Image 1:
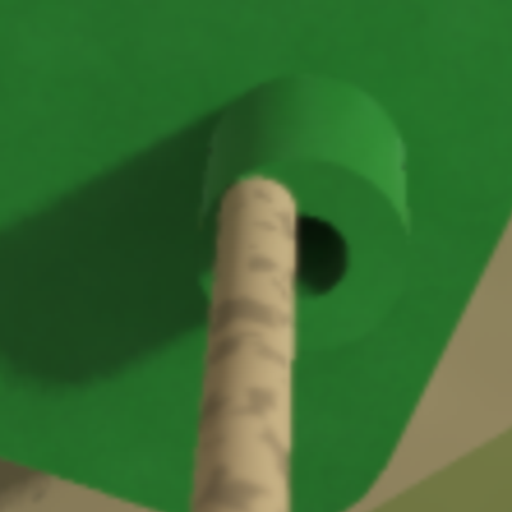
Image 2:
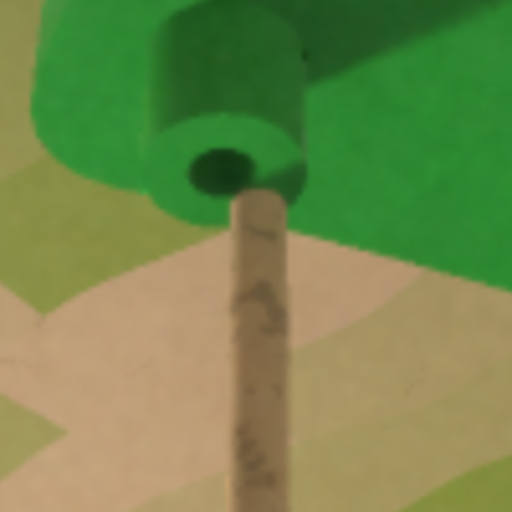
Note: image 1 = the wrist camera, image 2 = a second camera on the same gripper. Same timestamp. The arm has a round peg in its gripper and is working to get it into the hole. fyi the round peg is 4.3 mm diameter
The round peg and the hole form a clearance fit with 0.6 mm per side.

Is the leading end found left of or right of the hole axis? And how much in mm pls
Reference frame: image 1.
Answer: Left, 2.8 mm

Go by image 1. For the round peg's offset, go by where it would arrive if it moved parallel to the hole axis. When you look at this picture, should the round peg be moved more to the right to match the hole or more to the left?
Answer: right
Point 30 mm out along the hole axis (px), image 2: (221, 502)
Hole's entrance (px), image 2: (223, 173)
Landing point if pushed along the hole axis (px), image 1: (258, 207)
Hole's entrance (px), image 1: (302, 257)
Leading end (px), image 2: (258, 203)
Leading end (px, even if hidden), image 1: (258, 208)
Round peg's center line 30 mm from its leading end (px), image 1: (241, 483)
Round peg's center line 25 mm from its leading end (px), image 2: (258, 469)
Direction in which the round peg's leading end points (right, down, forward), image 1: [-0.01, -0.47, 0.88]

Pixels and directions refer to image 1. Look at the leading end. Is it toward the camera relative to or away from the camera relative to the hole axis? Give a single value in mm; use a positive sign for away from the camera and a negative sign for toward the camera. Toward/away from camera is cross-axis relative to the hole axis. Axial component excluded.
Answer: -3.1

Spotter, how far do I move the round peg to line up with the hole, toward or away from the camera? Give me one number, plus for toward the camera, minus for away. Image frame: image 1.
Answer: -3.1 mm
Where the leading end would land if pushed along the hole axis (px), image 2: (258, 201)
